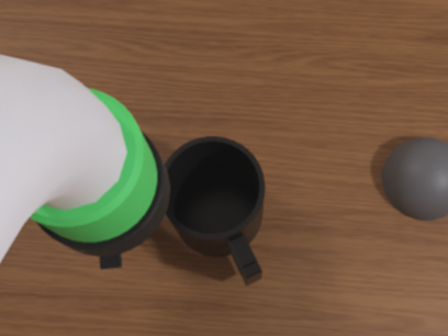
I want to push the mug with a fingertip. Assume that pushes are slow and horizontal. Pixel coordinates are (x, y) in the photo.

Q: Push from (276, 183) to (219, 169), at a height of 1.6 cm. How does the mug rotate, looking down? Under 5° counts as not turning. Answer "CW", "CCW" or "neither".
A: CCW
